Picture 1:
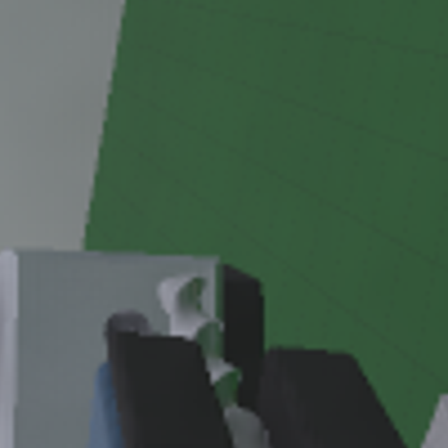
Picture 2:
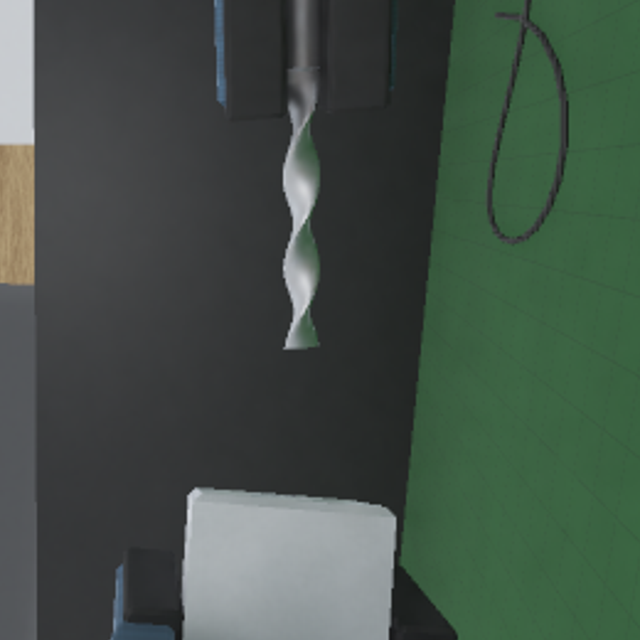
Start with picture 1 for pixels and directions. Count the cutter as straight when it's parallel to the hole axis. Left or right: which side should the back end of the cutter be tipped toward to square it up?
Right

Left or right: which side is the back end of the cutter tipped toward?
Left

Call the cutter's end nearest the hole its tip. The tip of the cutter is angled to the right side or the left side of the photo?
It is angled to the right side.

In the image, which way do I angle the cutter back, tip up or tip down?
Tip down

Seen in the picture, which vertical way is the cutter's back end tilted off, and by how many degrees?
Down, 23.4°

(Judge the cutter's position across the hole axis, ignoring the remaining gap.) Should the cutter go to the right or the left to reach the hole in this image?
The left

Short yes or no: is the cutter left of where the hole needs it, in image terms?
No

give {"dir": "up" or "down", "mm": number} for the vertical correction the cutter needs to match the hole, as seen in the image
{"dir": "down", "mm": 2.6}

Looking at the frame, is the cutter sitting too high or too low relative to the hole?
Too high

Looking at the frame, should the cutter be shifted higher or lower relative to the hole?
Lower
